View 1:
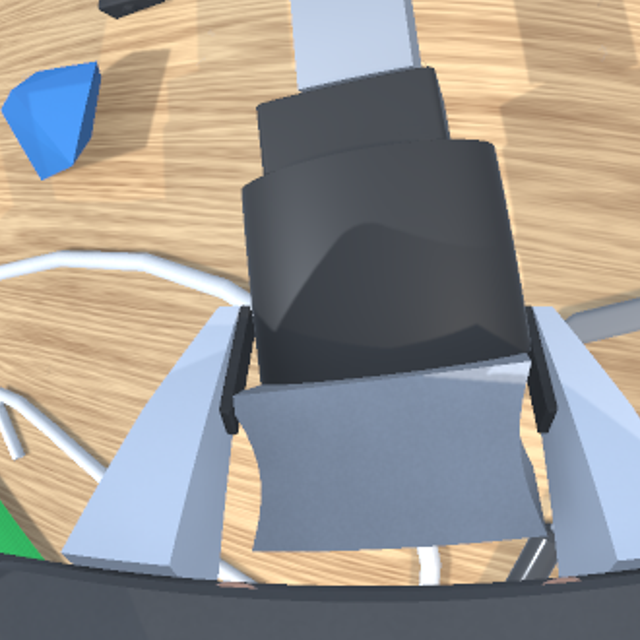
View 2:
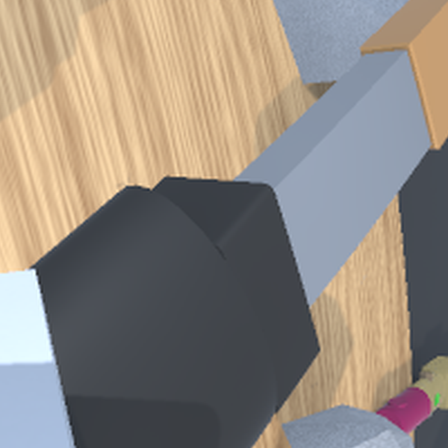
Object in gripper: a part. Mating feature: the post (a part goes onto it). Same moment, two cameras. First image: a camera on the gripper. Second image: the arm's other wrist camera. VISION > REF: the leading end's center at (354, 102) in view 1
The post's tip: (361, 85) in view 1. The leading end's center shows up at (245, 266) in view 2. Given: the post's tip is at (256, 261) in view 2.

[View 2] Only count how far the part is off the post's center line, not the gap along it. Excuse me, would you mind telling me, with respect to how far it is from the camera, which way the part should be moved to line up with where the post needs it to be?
Farther from the camera

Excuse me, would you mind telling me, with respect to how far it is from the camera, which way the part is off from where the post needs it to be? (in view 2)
Too near the camera

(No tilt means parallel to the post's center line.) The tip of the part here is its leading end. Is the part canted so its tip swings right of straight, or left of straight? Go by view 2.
Left

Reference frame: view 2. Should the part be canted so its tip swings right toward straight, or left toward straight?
Right

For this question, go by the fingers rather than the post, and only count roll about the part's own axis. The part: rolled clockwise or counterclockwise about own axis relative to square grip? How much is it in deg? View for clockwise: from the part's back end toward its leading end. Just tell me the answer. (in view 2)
counterclockwise, 12 degrees

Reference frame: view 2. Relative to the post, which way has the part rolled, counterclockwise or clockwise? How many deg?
clockwise, 4 degrees

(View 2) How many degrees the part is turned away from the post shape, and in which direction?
4° clockwise

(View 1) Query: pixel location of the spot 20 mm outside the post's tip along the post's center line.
(372, 182)

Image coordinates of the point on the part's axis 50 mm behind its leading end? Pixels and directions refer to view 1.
(390, 359)

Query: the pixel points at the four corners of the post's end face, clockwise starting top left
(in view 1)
(297, 89), (413, 65), (423, 83), (317, 103)

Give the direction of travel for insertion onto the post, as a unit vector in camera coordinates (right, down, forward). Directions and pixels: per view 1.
[-0.11, -0.99, -0.06]

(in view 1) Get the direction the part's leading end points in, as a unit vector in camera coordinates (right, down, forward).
[-0.14, -0.99, -0.02]

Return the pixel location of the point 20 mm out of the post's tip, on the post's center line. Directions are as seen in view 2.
(180, 340)

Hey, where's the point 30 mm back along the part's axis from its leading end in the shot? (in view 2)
(128, 402)

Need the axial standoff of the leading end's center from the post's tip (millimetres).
3.5 mm

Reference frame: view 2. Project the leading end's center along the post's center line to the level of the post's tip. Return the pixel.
(257, 253)

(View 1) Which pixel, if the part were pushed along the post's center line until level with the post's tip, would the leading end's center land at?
(352, 85)
